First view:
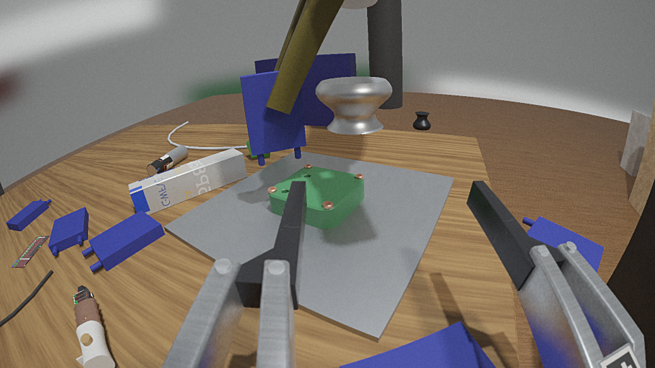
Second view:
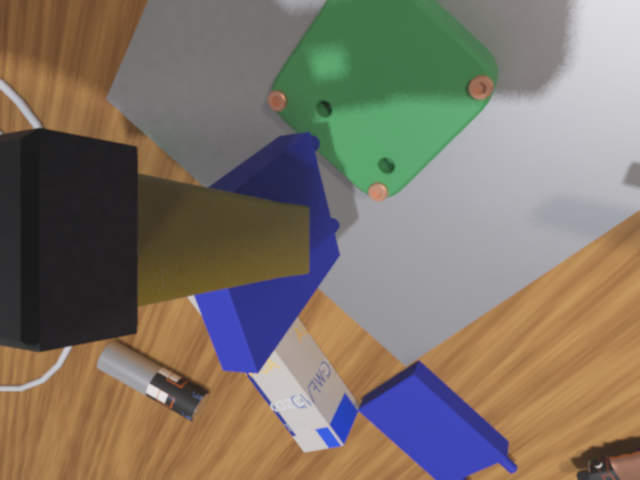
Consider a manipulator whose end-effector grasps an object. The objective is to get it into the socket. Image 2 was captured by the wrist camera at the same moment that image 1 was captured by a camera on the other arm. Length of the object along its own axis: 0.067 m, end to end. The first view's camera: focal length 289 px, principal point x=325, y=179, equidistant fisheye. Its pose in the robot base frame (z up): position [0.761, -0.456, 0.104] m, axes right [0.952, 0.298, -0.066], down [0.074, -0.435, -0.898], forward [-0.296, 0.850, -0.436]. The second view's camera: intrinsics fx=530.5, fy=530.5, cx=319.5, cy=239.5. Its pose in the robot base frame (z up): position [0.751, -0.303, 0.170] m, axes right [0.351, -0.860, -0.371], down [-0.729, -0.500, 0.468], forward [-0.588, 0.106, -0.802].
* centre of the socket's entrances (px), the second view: x=354, y=138
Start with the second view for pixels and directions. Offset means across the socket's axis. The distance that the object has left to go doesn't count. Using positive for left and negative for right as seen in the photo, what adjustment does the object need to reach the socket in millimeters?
-4.4 mm
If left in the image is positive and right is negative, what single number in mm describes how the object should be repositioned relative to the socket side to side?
-4.4 mm
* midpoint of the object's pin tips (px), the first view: x=280, y=161
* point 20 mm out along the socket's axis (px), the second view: x=333, y=158
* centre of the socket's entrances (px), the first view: x=296, y=183
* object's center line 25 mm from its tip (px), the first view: x=276, y=129
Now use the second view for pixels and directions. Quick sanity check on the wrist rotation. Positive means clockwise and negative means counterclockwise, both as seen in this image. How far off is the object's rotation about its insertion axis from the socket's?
38.9°
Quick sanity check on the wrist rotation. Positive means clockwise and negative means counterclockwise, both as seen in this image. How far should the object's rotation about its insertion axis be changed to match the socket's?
-38.9°
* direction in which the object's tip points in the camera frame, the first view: [0.07, 0.90, 0.44]
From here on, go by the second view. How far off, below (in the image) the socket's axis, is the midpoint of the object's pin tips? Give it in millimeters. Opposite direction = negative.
10.5
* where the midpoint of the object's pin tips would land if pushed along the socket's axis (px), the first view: x=283, y=181
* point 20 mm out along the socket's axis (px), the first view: x=293, y=158
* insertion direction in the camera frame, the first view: [0.07, 0.90, 0.44]
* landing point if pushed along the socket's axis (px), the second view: x=341, y=165
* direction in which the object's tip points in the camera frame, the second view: [0.37, -0.47, 0.80]
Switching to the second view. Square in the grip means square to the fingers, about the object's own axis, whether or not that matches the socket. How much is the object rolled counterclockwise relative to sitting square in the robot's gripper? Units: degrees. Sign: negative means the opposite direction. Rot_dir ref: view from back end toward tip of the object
-0.3
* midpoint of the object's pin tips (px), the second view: x=323, y=184
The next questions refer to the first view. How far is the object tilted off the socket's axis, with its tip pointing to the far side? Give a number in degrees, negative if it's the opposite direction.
0.0
